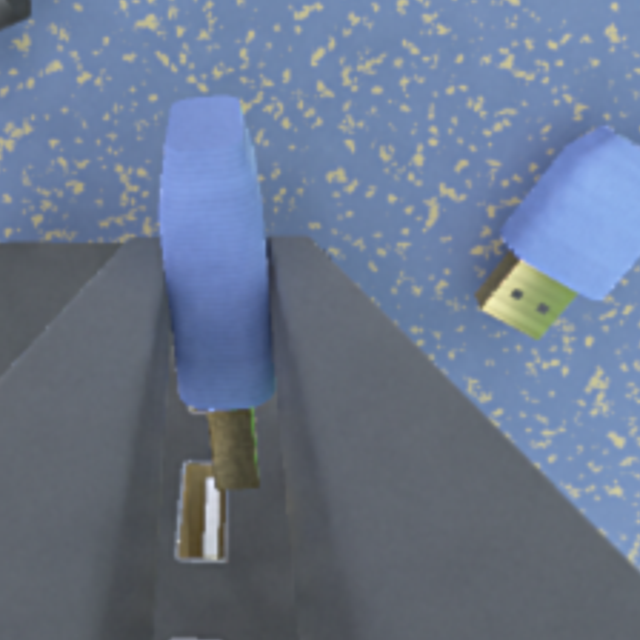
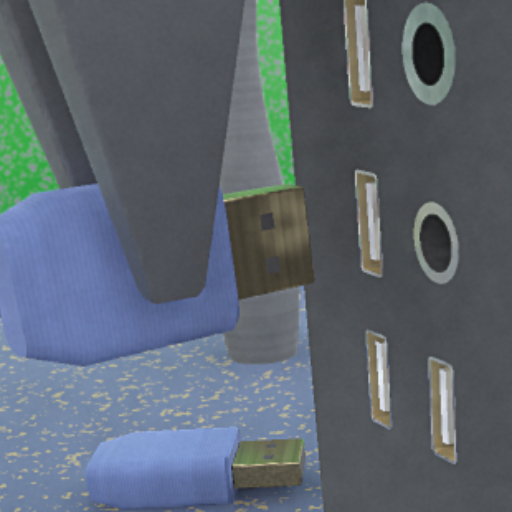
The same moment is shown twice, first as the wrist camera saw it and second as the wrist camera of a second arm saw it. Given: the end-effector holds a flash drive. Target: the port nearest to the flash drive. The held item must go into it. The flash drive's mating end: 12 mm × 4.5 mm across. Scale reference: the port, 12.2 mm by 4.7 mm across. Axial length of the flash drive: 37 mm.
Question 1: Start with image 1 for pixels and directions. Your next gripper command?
Swing the flash drive's rear end 3.9 degrees right, pivoting on its tip. Roll it 2.0 degrees clockwise, as seen from its rear end. Move the flash drive 3.6 mm left. Then push it straight in.
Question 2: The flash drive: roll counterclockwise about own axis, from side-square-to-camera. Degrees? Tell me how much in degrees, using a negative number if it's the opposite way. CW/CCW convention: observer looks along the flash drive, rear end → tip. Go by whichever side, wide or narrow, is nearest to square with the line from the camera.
-2.4
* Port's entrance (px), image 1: (203, 508)
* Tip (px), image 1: (235, 446)
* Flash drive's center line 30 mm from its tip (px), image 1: (211, 188)
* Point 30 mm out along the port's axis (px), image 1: (196, 265)
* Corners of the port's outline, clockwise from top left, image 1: (185, 463), (226, 464), (224, 560), (177, 558)
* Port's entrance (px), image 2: (369, 224)
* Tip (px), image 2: (300, 233)
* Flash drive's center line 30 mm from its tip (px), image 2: (68, 279)
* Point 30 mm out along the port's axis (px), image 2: (139, 261)
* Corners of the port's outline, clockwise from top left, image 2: (356, 172), (375, 176), (381, 275), (362, 268)
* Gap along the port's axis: 7.8 mm
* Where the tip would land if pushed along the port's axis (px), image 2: (355, 224)
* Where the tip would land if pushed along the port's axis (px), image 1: (236, 504)
